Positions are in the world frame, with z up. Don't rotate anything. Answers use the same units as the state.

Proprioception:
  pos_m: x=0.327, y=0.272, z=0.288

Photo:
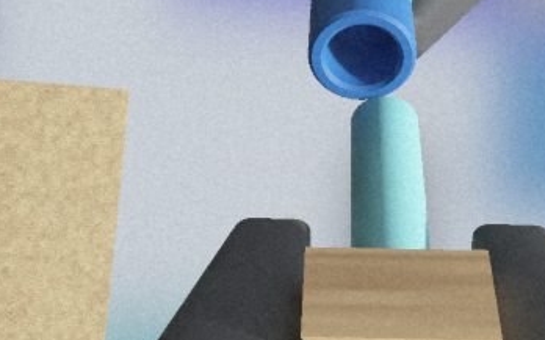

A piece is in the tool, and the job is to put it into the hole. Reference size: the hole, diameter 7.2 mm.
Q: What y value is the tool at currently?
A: 0.272
